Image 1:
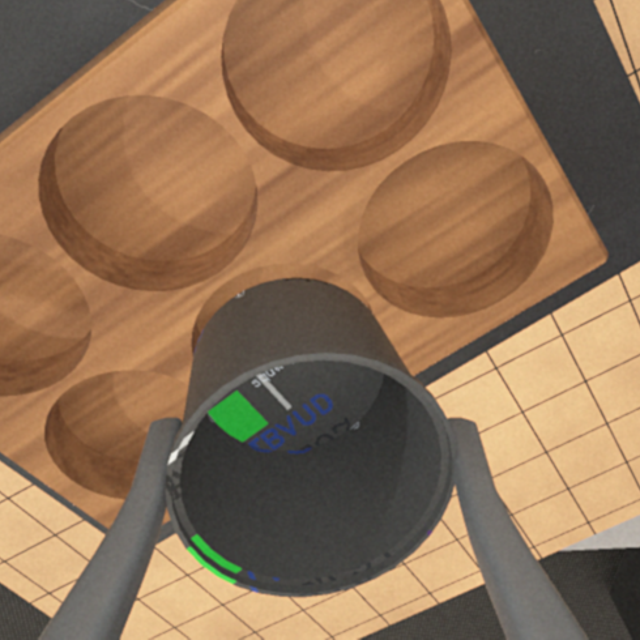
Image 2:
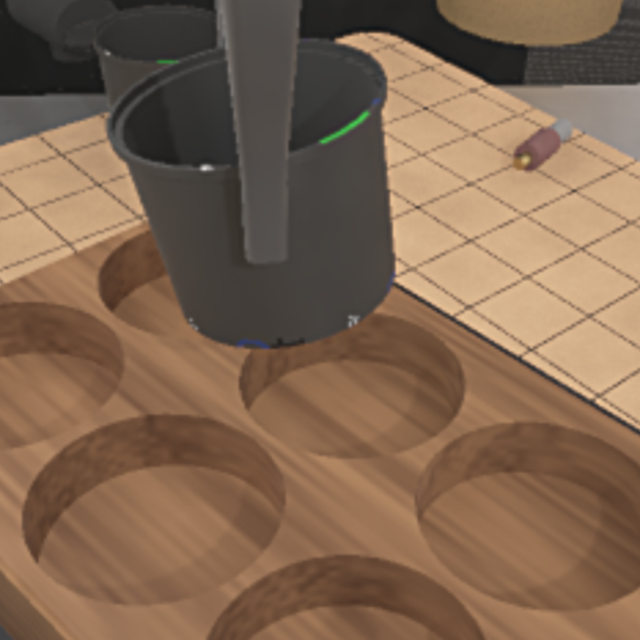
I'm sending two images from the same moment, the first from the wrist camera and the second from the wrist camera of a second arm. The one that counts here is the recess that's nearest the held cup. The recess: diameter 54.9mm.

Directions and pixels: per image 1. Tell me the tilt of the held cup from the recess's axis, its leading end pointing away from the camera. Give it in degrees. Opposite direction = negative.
9

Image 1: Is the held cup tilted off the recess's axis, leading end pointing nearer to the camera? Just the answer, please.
No

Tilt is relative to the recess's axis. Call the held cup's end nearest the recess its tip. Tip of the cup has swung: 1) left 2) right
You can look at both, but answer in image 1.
1

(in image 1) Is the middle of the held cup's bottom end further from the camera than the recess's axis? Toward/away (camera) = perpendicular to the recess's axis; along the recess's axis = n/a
No

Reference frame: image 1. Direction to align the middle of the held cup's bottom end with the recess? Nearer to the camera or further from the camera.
Further

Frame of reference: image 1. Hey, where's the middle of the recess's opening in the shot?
(285, 343)

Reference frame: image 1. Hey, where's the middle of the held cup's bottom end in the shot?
(291, 368)

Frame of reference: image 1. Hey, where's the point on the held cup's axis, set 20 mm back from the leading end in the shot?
(301, 415)

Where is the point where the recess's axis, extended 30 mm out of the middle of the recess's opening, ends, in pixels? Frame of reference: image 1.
(292, 415)

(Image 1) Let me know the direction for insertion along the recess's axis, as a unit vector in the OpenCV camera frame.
[-0.09, -0.48, 0.87]

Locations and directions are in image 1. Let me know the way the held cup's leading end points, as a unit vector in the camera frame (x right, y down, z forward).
[-0.13, -0.33, 0.93]

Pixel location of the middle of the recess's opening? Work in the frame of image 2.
(353, 378)

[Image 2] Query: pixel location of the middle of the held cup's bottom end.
(287, 280)

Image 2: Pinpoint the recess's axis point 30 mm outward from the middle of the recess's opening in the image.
(355, 276)

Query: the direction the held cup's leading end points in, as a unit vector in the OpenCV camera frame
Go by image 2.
[0.12, 0.71, 0.69]

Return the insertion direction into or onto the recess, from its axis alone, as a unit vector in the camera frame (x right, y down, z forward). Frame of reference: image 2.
[-0.04, 0.71, 0.70]

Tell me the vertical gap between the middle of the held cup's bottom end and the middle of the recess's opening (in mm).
30.1

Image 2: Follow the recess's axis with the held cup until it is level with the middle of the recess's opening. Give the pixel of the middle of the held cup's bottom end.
(291, 383)

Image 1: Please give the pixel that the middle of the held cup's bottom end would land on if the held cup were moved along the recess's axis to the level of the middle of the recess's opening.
(285, 301)
